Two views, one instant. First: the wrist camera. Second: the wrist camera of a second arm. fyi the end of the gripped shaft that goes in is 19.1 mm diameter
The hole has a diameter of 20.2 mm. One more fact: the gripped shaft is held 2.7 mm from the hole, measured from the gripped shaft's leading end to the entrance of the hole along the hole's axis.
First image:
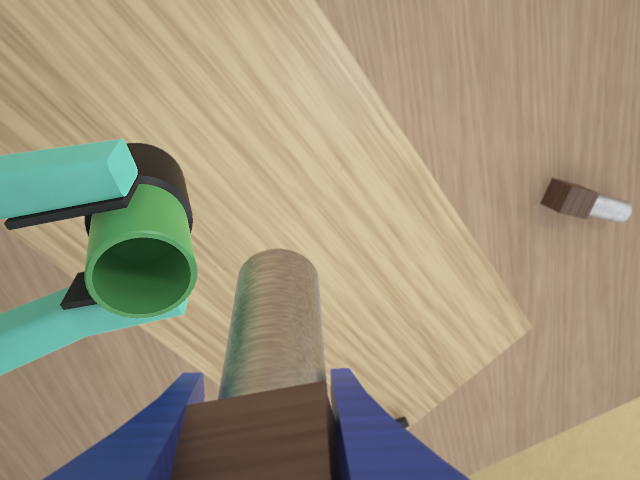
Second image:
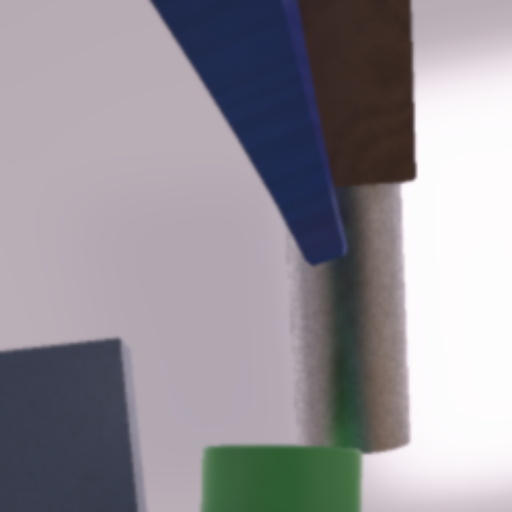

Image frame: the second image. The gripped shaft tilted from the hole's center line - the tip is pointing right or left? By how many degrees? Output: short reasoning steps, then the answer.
Tip at [354, 442]
50 mm back along its center line: [340, 135]
If it were straight, that would be at [358, 149]
The difference has a component of 20.4 px left
At about 6.06 px/mm, that's 20.4 / 6.06 = 3.4 mm
Its back end leans asin(3.4 / 50) = 4° that way, so its tip points right
Answer: 4 degrees right

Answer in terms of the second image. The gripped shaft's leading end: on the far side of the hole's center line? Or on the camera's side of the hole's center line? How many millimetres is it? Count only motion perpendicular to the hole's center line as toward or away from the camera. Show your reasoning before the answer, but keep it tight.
The second image: tip at [354, 442], hole at [282, 449]
The first image: tip at [278, 282], hole at [143, 277]
Let g be the gap along the axis, d the offset away from the second image's camera, and s the offset to the right in the second image
s ≈ 11.1 mm
In the second image it looks 1.3 mm out along the axis: 1.0 g - 0.05 d = 1.3
In the first image it looks 29.8 mm across the axis (right is positive): 0.95 d + 0.31 s = 29.8
Solving: g = 2.7 mm, d = 27.7 mm
Answer: 27.7 mm to the far side

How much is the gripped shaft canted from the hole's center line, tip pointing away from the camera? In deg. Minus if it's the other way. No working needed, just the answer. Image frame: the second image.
+15
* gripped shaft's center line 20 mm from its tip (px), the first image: [275, 341]
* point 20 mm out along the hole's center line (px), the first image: [145, 339]
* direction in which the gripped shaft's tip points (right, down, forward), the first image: [-0.04, -0.52, 0.85]
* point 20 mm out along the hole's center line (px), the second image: [284, 311]
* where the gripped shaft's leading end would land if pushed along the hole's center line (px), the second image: [354, 458]
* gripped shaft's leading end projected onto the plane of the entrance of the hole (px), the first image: [275, 276]

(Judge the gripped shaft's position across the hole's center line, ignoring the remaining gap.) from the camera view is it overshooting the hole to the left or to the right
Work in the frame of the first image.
to the right

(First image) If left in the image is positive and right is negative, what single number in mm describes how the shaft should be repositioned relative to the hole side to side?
+28.7 mm

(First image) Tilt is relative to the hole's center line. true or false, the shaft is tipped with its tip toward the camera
false

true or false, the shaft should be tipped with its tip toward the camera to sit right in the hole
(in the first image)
true

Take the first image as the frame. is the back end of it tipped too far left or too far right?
left
